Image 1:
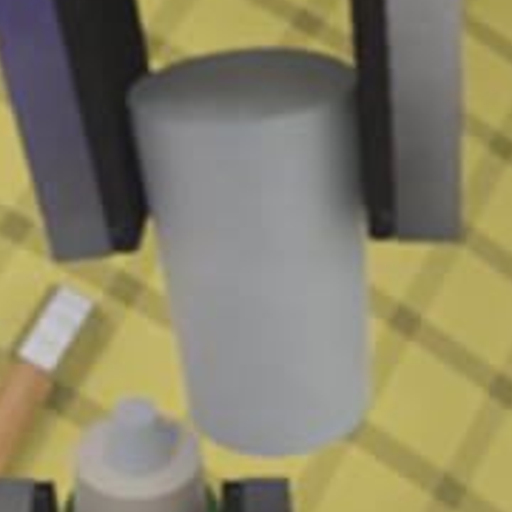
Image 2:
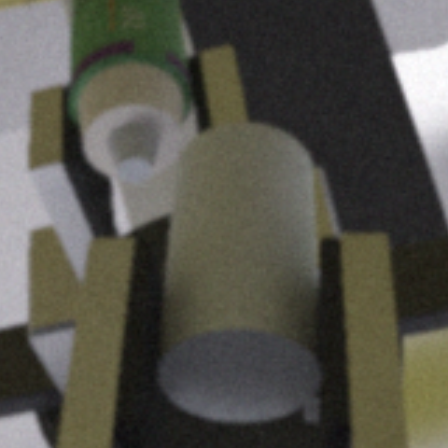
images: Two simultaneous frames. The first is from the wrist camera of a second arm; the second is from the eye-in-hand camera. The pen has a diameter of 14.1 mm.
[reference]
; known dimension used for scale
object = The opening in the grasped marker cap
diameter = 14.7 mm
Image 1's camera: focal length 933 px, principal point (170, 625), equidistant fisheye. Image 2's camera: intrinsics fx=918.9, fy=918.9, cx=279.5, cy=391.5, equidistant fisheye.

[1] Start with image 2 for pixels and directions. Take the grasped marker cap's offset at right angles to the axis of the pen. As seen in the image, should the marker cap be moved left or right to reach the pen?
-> Left
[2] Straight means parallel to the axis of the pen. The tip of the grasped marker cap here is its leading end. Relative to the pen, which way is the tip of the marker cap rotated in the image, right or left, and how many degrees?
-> Right, 8 degrees
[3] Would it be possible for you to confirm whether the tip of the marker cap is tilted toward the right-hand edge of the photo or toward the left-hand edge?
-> It is tilted toward the right-hand edge.
